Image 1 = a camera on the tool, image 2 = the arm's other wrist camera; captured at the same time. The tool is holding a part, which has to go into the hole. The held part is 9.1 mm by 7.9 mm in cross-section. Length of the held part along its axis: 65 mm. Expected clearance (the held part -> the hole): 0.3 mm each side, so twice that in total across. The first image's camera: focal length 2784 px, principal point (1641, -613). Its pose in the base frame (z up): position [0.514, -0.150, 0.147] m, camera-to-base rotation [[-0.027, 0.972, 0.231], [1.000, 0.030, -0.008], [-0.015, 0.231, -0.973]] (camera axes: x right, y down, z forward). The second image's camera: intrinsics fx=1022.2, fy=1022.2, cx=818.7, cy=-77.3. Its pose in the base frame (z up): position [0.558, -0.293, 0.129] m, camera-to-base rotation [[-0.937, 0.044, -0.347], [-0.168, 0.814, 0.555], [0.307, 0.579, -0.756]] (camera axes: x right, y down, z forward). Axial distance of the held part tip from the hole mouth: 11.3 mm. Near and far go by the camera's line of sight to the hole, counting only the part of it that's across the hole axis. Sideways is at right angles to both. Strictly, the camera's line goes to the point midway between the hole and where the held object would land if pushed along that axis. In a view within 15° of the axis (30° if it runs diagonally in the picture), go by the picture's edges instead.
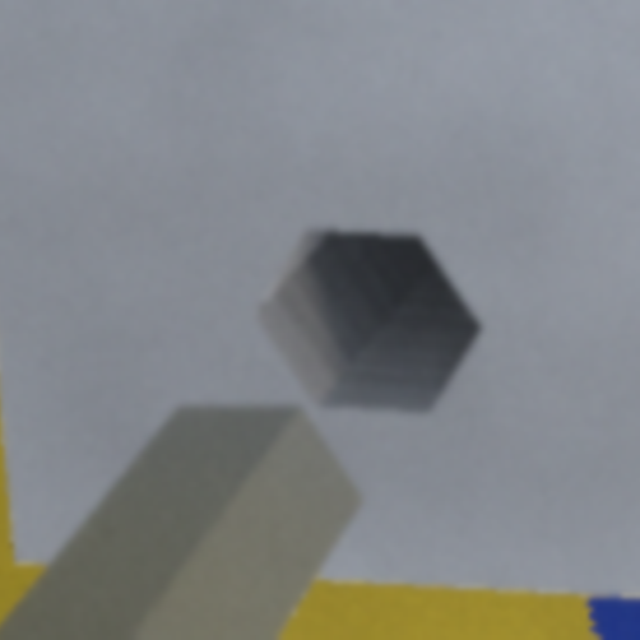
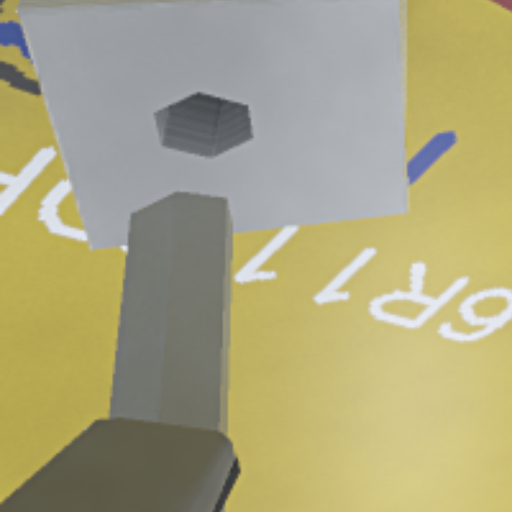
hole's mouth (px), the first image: (368, 321)
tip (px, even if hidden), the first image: (248, 492)
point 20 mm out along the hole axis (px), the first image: (113, 630)
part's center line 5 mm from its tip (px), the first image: (195, 565)
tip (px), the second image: (183, 214)
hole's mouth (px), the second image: (204, 125)
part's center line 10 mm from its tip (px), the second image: (177, 307)
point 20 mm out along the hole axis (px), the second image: (172, 286)
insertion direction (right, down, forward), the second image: [-0.31, -0.58, 0.76]
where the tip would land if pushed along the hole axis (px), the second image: (201, 129)
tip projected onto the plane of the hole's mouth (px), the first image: (380, 330)
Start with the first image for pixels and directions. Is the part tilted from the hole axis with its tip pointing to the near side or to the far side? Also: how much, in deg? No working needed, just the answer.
7° to the far side
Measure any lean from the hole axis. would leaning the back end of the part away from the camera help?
yes
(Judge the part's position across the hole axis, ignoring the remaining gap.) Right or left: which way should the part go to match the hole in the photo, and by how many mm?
Left, 0.6 mm
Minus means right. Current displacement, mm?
-0.6 mm
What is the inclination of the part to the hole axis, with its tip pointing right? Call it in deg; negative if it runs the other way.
-2
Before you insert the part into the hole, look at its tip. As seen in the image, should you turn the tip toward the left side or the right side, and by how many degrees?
The right side, 2 degrees
